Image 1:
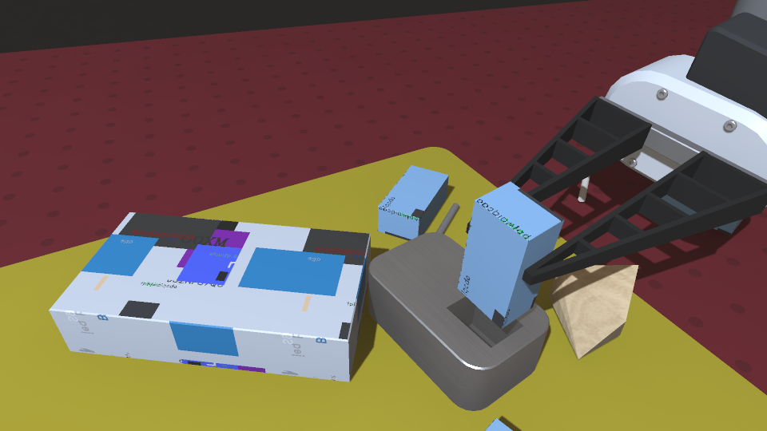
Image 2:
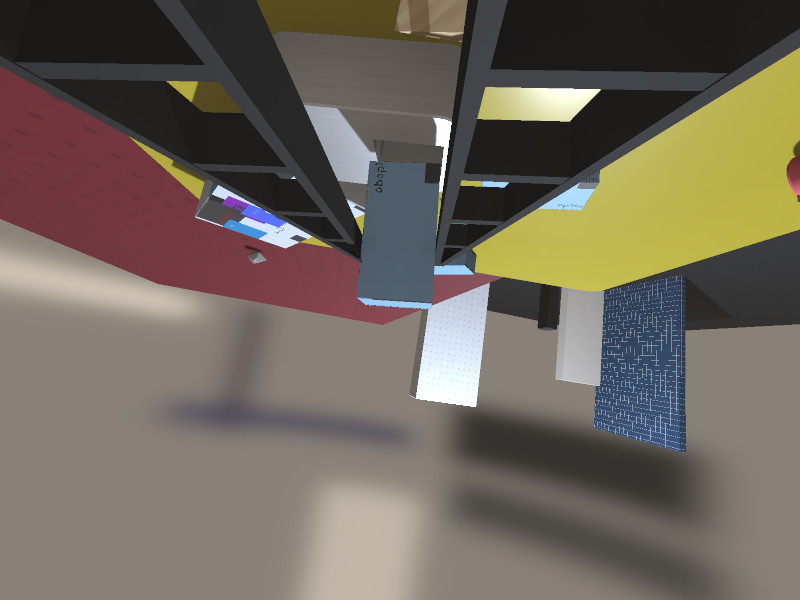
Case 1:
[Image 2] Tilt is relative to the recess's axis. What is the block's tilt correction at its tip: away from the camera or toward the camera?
The tip needs 2° away from the camera.
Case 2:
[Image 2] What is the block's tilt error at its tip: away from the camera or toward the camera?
The tip is off by 2° toward the camera.
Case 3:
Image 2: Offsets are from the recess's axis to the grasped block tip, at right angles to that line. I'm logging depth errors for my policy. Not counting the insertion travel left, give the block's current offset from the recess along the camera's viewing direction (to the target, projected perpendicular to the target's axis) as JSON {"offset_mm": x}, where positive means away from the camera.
{"offset_mm": -3.8}
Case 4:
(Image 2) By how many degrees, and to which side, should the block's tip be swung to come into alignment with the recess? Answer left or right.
5 degrees, right
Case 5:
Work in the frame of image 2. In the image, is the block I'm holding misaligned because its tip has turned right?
No
